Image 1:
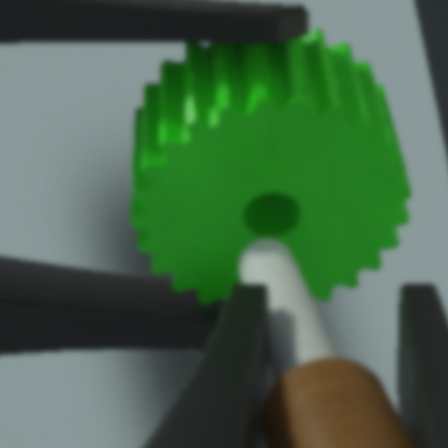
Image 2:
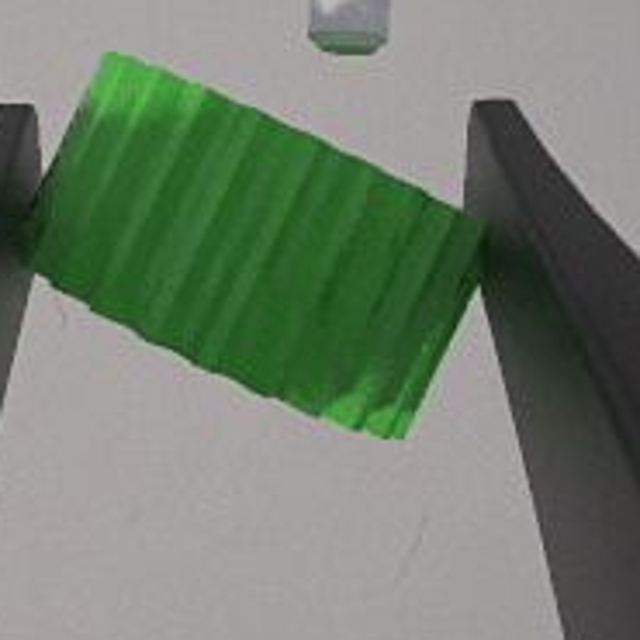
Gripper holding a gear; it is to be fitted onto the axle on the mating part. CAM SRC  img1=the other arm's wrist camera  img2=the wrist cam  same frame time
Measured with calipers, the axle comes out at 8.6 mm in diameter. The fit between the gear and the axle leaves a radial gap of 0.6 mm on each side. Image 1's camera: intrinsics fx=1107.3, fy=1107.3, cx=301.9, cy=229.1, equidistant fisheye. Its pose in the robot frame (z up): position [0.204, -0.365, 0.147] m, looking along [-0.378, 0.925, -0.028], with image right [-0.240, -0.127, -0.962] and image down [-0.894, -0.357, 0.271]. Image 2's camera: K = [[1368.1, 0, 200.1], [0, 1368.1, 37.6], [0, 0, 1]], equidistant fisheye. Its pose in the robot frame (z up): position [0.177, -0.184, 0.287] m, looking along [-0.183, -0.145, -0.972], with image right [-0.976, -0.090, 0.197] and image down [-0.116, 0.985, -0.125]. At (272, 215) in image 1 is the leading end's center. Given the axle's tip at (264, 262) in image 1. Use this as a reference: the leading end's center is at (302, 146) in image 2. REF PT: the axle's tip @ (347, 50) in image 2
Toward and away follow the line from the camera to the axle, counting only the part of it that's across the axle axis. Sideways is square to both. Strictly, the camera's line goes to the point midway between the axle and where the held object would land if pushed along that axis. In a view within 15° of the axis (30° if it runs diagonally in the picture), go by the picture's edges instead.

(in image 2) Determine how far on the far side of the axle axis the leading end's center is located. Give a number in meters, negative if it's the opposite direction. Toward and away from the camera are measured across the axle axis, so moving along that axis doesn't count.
+0.0026

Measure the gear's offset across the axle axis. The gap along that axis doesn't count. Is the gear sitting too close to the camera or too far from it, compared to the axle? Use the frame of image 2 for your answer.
Too far

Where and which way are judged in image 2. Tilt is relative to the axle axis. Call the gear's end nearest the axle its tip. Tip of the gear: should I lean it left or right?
Left.

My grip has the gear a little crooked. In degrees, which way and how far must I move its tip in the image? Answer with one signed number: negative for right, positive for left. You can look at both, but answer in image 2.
21°

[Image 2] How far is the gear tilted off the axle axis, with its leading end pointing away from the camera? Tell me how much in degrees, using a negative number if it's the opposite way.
-3

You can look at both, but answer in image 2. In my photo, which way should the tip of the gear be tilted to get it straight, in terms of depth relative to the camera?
Away from the camera
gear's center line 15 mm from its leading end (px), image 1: (265, 159)
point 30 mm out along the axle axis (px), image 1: (241, 201)
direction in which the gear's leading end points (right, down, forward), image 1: [0.10, 0.66, -0.74]
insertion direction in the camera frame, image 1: [0.18, 0.34, -0.92]
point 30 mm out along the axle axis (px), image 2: (328, 333)
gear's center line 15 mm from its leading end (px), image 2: (241, 272)
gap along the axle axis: 0.0102 m
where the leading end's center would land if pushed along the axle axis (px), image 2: (308, 52)
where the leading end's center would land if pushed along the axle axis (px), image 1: (282, 236)

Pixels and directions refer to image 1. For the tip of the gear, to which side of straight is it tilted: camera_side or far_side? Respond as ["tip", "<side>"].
["tip", "far_side"]

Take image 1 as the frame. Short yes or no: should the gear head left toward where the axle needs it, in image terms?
Yes
